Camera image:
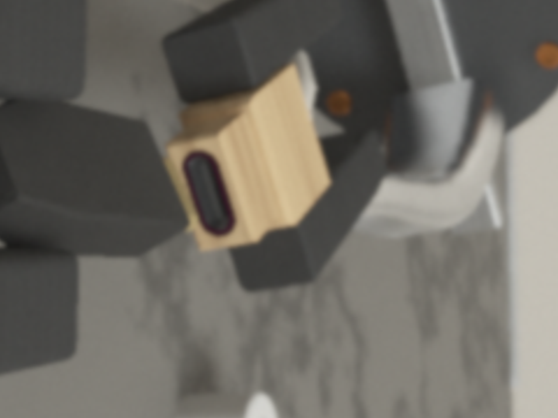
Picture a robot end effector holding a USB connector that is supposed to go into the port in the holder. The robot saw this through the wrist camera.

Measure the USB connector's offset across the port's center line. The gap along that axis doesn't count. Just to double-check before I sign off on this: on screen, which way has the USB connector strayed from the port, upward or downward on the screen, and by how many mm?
Upward, 4 mm
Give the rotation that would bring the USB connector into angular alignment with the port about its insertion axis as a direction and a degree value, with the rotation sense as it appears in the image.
clockwise 18 deg
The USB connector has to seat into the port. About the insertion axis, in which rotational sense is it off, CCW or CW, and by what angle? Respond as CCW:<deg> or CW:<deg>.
CCW:18
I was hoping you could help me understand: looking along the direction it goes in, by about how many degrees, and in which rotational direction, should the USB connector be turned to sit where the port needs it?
18° clockwise
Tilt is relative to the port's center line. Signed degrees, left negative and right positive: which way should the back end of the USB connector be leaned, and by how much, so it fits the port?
+7°
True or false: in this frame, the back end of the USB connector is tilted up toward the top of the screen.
True
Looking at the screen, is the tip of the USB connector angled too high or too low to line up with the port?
Too low
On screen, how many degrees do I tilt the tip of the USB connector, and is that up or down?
23°, up
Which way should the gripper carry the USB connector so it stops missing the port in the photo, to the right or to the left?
It should carry it to the left.
